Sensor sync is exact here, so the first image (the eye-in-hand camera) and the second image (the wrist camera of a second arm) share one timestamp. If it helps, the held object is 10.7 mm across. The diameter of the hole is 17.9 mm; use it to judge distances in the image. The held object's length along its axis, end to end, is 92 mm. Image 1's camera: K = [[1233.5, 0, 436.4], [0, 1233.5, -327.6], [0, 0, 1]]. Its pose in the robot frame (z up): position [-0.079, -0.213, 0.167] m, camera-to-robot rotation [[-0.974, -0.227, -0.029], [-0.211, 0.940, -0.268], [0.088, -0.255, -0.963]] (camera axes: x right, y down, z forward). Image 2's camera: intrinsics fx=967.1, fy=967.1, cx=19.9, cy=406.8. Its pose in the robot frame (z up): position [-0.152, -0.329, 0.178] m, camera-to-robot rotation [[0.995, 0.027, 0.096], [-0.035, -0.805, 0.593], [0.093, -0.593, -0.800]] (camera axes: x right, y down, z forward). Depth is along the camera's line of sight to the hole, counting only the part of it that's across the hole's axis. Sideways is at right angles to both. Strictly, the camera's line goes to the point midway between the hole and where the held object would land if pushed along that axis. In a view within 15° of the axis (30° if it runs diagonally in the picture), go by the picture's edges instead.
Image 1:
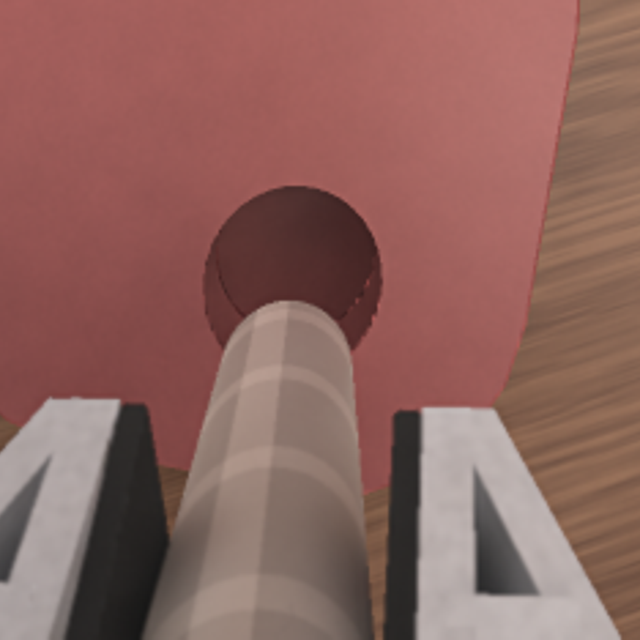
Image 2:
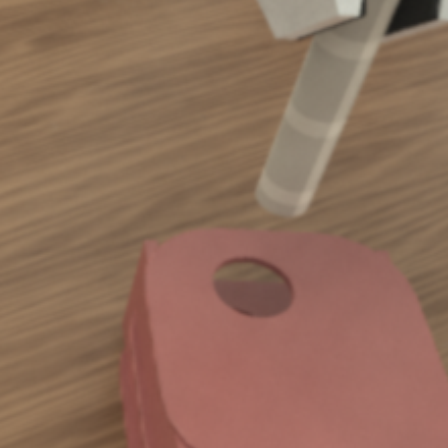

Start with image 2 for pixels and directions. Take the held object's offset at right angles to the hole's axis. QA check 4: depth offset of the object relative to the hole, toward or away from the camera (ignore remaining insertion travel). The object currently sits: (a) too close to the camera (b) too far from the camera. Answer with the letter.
b
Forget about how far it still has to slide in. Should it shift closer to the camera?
Yes
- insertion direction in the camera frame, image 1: [-0.09, 0.25, 0.96]
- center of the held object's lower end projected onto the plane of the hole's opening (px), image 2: (249, 279)
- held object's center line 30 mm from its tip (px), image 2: (336, 65)
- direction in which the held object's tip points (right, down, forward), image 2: [-0.09, 0.59, 0.80]
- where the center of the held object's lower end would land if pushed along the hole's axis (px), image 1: (293, 305)
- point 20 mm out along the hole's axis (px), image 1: (287, 334)
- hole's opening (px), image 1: (292, 281)
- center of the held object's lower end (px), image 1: (286, 372)
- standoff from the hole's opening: 23.0 mm
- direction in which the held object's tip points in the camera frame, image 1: [-0.09, 0.26, 0.96]
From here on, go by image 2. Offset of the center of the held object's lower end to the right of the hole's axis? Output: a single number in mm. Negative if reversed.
-1.4
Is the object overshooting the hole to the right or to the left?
left
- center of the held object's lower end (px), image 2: (282, 198)
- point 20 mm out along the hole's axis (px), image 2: (282, 216)
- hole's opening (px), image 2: (253, 286)
